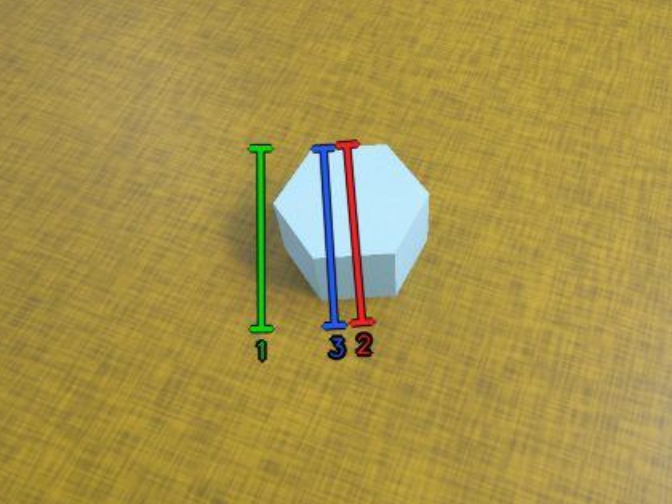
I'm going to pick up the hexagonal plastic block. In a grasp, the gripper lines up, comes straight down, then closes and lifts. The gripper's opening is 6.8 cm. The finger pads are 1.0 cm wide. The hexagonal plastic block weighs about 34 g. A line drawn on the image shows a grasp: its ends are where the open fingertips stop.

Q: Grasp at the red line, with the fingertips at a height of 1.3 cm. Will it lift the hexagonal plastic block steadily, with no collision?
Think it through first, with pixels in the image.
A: Open fingertips: (346, 144) and (362, 322)
Way in: clear.
The fingers overlap it by 1.2 cm from their tips.
Width at the pads: 4.1 cm
Once gripped, the pads press on it head-on.
Weight: about 34 g
Center of mass: (354, 222), 0.0 cm horizontally from the middle of where it's gripped
The pads can hold that.
Answer: Yes.
